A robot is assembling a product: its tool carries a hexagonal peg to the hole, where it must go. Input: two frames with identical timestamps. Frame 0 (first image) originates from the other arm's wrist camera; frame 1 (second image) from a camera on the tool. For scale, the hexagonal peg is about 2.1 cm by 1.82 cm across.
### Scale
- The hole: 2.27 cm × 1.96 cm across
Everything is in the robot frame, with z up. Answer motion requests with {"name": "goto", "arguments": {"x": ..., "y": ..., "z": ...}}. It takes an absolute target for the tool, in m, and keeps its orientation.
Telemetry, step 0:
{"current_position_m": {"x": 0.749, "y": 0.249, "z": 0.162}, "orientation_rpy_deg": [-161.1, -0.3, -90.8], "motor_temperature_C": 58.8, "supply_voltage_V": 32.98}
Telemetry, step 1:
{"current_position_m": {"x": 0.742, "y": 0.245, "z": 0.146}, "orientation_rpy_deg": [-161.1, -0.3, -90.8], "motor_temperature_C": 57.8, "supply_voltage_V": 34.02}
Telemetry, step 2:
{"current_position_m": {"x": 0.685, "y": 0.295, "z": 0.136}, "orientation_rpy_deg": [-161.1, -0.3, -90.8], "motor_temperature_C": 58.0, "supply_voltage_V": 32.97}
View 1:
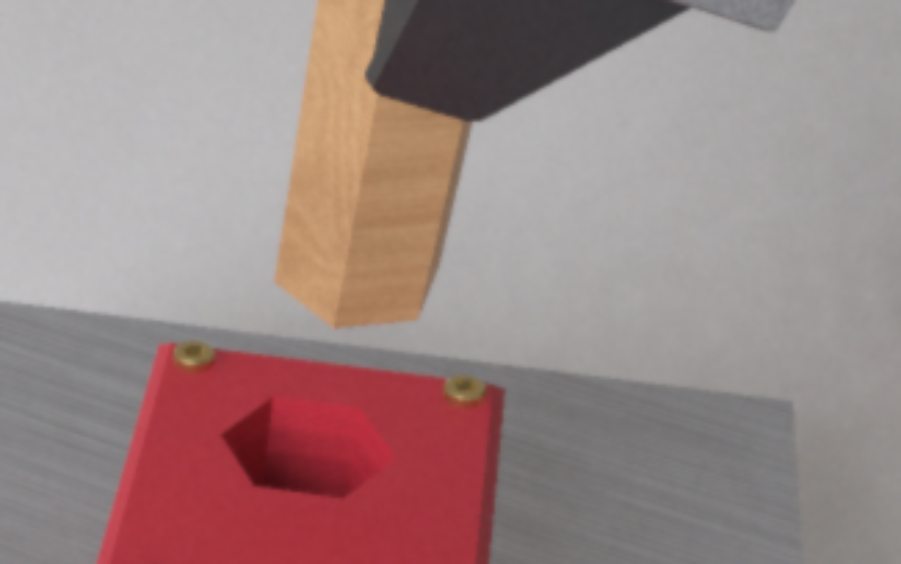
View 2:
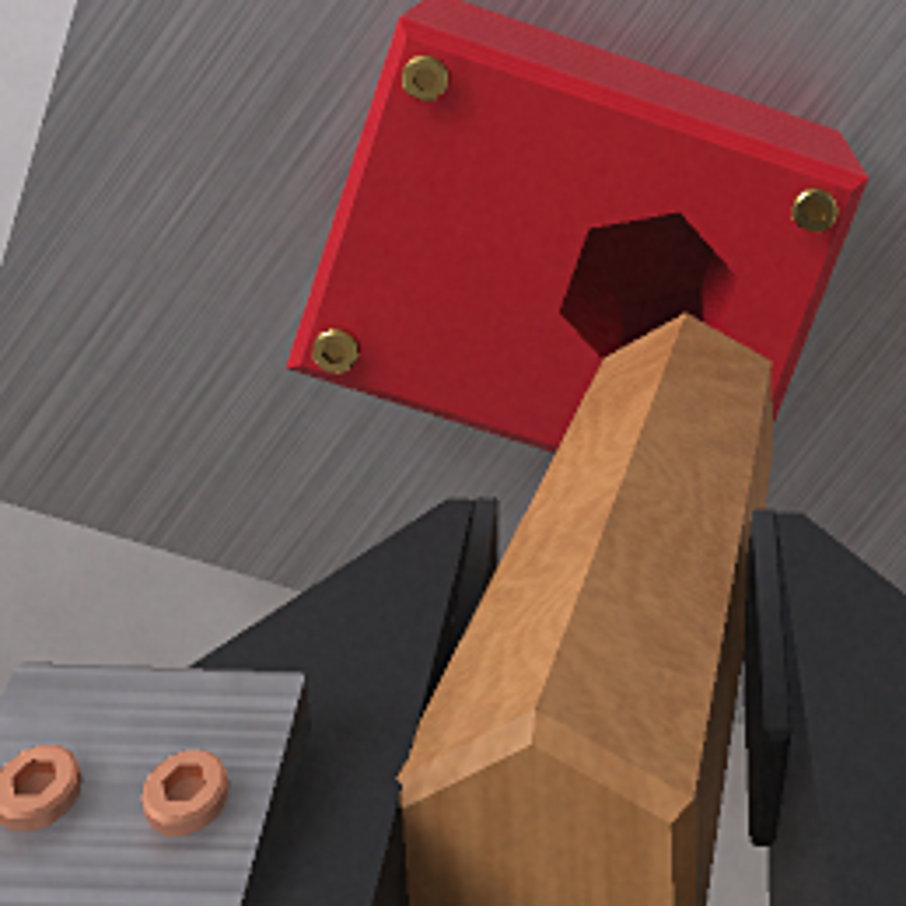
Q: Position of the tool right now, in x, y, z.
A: {"x": 0.685, "y": 0.295, "z": 0.136}

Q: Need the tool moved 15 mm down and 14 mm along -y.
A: {"name": "goto", "arguments": {"x": 0.685, "y": 0.281, "z": 0.121}}

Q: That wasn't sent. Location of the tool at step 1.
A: {"x": 0.742, "y": 0.245, "z": 0.146}
